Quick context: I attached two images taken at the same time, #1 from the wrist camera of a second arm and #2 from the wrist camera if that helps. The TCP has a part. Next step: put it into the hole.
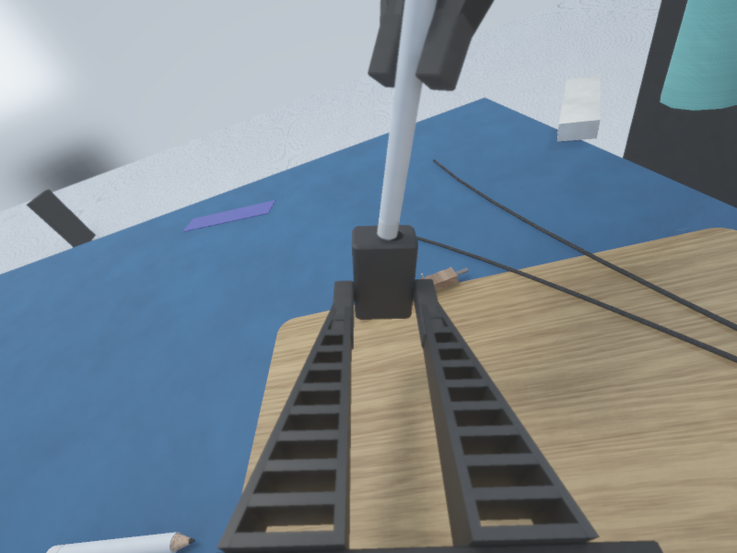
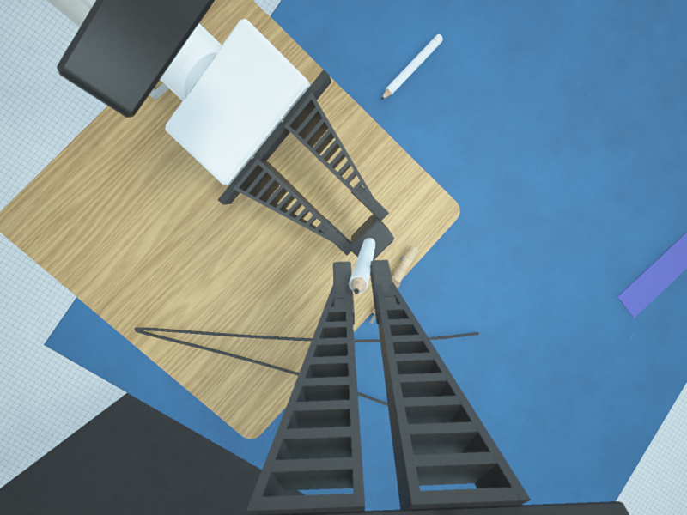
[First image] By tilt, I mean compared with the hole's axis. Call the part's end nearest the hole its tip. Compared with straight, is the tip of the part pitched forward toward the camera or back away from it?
The tip is pitched back away from the camera.
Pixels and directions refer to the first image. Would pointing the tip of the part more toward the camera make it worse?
No
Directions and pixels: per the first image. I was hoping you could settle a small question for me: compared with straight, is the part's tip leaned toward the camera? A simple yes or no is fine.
No
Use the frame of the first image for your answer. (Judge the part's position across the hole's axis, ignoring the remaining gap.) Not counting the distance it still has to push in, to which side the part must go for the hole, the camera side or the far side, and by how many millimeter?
To the far side, 2 mm.
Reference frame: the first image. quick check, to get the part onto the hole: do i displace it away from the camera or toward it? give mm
away from the camera, 2 mm
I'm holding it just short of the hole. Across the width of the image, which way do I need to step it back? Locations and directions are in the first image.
To the right.
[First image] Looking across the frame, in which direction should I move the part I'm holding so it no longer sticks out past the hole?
To the right.
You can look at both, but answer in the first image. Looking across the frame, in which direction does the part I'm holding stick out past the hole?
To the left.
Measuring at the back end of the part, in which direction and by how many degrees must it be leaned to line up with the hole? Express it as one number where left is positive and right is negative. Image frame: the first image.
+6°
